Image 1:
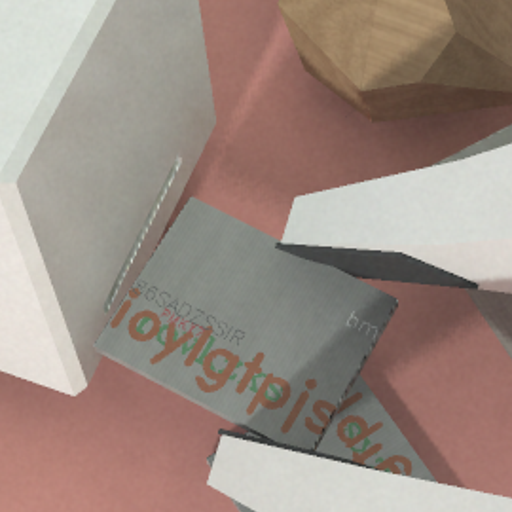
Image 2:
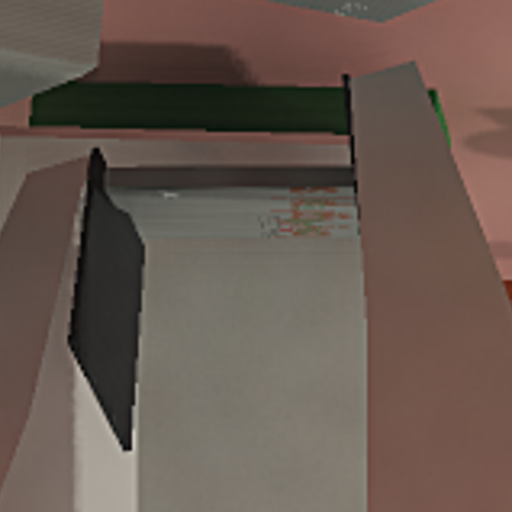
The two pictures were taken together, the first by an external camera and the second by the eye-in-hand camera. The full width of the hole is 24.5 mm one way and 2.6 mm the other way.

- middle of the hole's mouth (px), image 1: (143, 231)
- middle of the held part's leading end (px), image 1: (143, 271)
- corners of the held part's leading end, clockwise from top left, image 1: (190, 195), (192, 202), (94, 350), (92, 345)
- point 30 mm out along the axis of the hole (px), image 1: (350, 300)
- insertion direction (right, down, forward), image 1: [-0.95, -0.29, 0.15]
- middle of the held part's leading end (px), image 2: (248, 229)
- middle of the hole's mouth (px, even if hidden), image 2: (199, 215)
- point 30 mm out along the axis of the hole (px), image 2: (135, 165)
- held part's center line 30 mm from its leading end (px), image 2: (240, 181)
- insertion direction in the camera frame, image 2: [0.11, 0.27, 0.96]
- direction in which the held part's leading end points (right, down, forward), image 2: [-0.04, 0.27, 0.96]
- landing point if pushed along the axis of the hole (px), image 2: (253, 233)
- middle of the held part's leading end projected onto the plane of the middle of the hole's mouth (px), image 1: (122, 264)
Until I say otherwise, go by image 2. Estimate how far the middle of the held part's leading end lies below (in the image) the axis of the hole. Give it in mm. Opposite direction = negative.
+2.1
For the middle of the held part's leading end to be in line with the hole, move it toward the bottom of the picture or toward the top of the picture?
up
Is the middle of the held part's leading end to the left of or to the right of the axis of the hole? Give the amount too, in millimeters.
right, 6.1 mm
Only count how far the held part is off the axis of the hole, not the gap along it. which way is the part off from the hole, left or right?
right
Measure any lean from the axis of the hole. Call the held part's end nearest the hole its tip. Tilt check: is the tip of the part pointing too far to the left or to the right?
left
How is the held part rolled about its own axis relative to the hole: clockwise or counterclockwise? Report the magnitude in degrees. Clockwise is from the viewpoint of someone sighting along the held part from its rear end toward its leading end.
counterclockwise, 3 degrees
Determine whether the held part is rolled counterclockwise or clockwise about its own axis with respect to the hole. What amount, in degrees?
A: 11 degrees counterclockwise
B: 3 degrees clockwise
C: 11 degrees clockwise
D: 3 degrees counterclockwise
D
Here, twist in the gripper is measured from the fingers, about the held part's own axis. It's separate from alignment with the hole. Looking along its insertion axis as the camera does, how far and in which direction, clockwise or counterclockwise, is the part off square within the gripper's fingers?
It's 14° clockwise off square in the fingers.
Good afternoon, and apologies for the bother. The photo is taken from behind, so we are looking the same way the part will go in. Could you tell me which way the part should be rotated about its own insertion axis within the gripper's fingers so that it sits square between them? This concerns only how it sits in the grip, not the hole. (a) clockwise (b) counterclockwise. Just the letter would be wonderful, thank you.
b
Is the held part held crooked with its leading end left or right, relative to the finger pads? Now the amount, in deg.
left, 11 degrees
